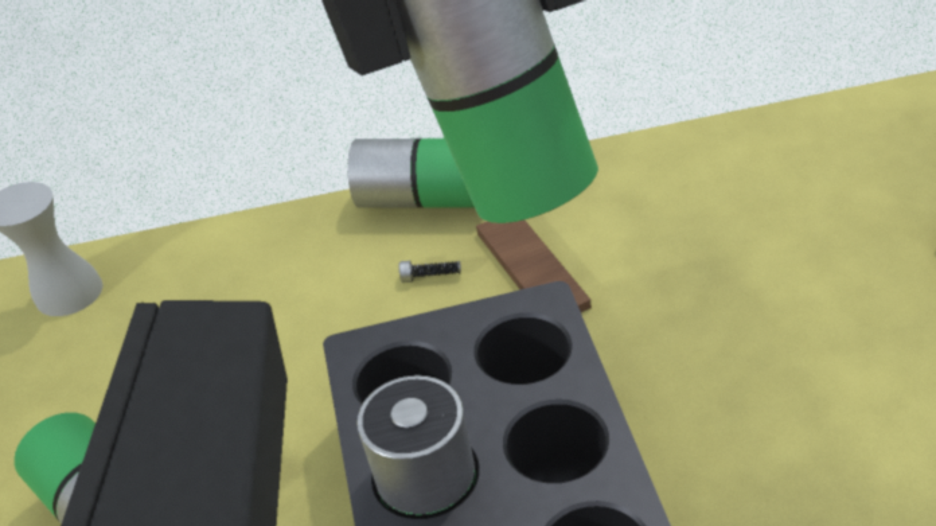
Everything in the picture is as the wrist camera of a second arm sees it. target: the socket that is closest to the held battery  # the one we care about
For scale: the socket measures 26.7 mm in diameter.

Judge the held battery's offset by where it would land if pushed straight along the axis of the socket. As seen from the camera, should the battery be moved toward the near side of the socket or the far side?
far
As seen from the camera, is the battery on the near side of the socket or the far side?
near
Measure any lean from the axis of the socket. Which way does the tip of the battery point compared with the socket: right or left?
Right
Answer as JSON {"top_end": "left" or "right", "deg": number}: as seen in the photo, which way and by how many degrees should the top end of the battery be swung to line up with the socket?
{"top_end": "right", "deg": 15}
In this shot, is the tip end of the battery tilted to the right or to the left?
It's tilted to the right.
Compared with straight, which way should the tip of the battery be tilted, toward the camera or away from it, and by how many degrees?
Away from the camera, 15°
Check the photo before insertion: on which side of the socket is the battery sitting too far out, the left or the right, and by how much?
The right, 1.3 mm
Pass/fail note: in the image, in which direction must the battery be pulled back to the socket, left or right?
Left
